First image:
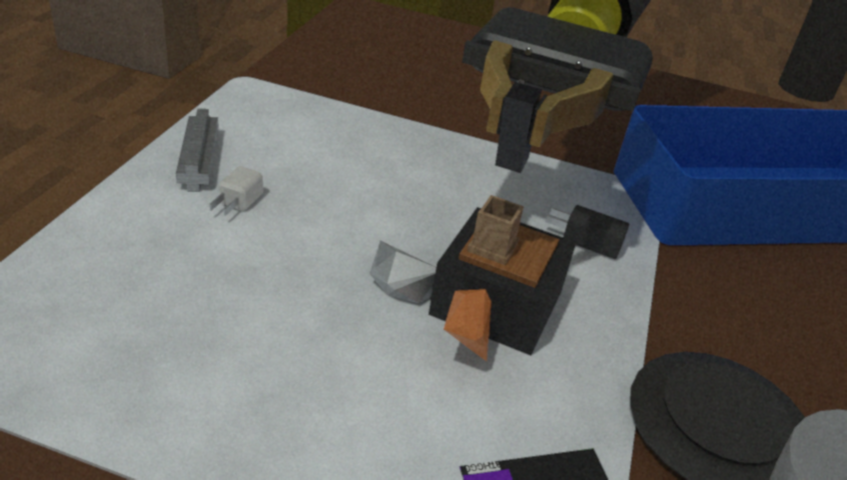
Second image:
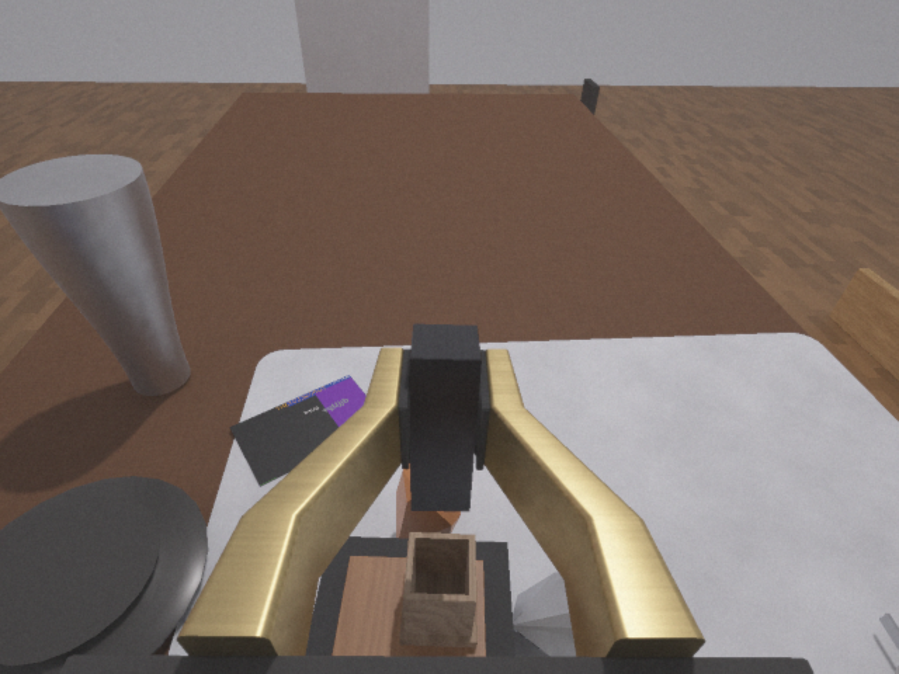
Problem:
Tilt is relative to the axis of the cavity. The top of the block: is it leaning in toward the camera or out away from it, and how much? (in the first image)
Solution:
In toward the camera, 9 degrees
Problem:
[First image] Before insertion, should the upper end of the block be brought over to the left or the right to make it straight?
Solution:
right
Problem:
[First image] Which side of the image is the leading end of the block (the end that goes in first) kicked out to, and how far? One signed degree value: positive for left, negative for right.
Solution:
-2°
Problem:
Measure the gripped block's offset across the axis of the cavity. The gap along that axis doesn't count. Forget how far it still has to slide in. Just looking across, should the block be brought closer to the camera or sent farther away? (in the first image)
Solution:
farther away
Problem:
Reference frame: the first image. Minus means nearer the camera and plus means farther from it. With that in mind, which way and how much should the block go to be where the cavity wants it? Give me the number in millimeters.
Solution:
+4 mm
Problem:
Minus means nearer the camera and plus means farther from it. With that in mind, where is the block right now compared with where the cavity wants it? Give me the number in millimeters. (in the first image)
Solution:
-4 mm
